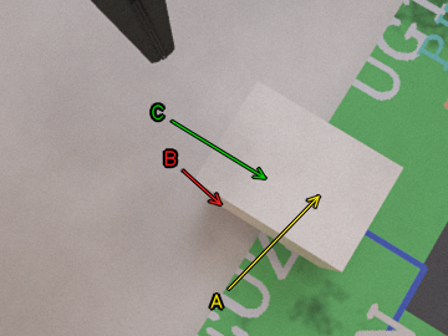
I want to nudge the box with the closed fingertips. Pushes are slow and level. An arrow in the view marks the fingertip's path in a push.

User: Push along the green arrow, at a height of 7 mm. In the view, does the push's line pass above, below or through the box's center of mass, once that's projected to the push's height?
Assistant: Through it

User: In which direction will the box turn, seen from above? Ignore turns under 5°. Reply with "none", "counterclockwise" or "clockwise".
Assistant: none
